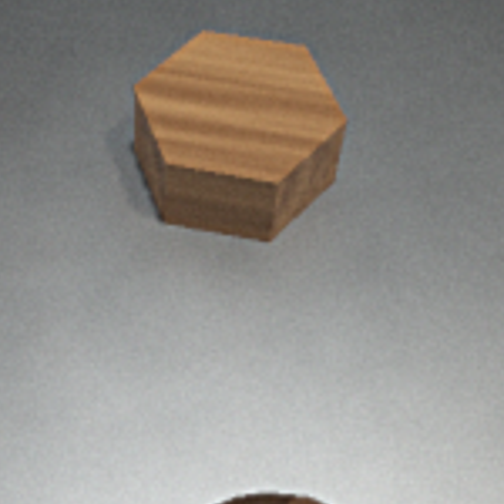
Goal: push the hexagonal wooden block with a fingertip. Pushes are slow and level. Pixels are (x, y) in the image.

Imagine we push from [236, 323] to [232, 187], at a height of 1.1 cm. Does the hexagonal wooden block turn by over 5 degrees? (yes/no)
no
